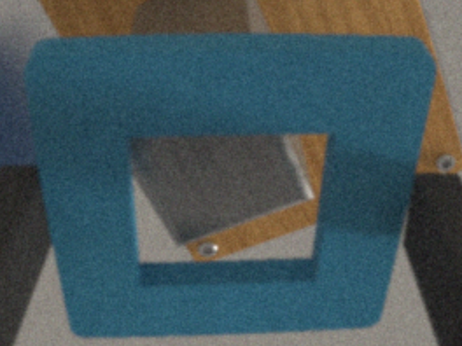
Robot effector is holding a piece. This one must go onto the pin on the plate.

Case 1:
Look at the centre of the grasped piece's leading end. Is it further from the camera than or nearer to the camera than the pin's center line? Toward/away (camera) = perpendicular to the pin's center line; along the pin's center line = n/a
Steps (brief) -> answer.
Leading end at x=227, y=192, pin at x=214, y=173
Gap along the axis ≈ 2.5 mm
Pushed straight on, it lands at x=227, y=183
Its miss has a component of 10.8 px further from the camera
Scale that way ≈ 5.25 px/mm
Offset = 10.8 / 5.25 = 2.1 mm
=> further

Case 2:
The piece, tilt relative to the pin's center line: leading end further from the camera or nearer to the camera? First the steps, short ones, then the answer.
Leading end at x=227, y=192
10 mm back along its center line: x=232, y=235
If it were straight, that would be at x=230, y=232
The difference has a component of 3.3 px further from the camera
At about 5.4 px/mm, that's 3.3 / 5.4 = 0.6 mm
Its back end leans asin(0.6 / 10) = 3° that way, so its leading end points nearer to the camera
=> nearer

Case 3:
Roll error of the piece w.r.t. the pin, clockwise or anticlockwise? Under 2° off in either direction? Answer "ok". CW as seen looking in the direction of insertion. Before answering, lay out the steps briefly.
Across its leading end, its midline runs from x=52, y=197 to x=398, y=189
Matched to the pin, that would run from x=76, y=249 to x=394, y=130
So it's rolled about 24° clockwise
=> clockwise

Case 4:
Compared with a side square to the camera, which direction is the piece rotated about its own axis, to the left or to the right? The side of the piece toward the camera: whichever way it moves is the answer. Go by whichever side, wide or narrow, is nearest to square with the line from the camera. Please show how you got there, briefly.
Across its leading end, its midline runs from x=52, y=197 to x=398, y=189
Square to the camera, that would run from x=55, y=209 to x=400, y=176
So it's rolled about 5° to the right
=> right
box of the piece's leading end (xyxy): [28, 35, 428, 314]
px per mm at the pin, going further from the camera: 5.3
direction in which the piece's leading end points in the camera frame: [-0.09, -0.63, 0.77]
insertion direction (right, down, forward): [-0.07, -0.59, 0.81]
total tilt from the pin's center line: 4°
